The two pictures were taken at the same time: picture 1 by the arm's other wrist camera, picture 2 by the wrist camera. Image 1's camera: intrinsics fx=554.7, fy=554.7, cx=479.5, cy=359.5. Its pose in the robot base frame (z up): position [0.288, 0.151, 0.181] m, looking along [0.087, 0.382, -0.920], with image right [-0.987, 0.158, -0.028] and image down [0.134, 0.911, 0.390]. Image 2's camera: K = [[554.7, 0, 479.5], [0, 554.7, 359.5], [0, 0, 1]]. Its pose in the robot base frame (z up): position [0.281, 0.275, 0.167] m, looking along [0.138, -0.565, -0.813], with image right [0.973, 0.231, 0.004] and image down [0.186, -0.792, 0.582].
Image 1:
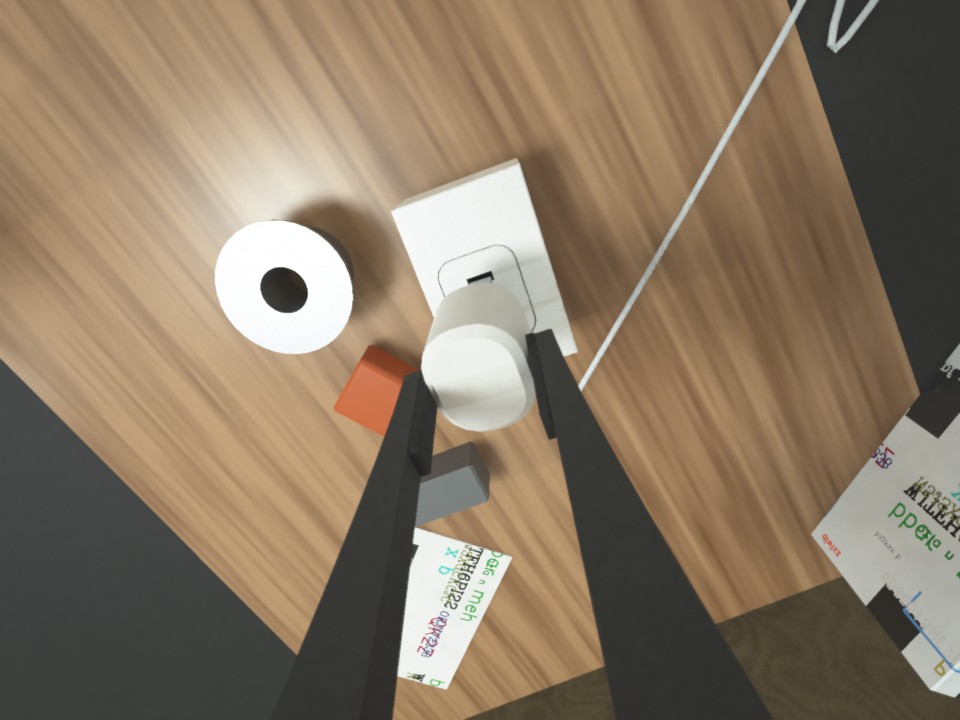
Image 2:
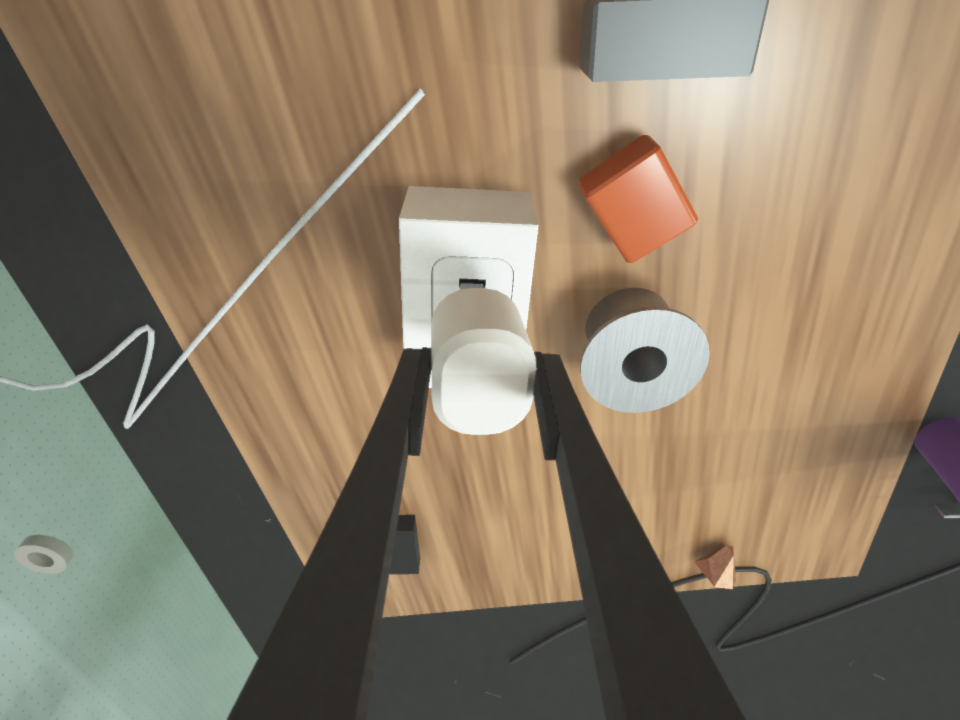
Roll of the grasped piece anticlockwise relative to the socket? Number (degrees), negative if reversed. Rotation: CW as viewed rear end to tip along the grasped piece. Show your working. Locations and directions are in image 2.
Across its tip, its midline runs from (459, 306) to (481, 306)
Matched to the socket, that would run from (459, 306) to (481, 306)
So it's rolled about 0°
Final answer: 0
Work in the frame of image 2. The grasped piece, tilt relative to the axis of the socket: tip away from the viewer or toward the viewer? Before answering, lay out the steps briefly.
If it were straight, the grasped piece would be seen about 30° from end-on
It's seen about 24° from end-on
Its rear end leans 30 - 24 = 6° toward the viewer, so its tip points away from the viewer
Final answer: Away
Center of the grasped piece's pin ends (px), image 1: (488, 301)
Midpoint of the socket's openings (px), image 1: (487, 299)
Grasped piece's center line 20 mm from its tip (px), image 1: (484, 333)
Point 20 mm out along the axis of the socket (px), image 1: (486, 322)
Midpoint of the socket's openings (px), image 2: (471, 303)
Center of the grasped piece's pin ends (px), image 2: (470, 306)
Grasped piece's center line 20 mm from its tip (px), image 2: (475, 338)
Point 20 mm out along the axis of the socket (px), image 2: (470, 341)
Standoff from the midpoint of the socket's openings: 2.0 mm
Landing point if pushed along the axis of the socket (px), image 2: (470, 303)
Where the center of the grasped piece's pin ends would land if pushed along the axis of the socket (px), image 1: (488, 299)
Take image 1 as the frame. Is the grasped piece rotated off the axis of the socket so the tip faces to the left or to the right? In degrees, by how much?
2 degrees right
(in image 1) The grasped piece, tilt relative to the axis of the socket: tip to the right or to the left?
Right
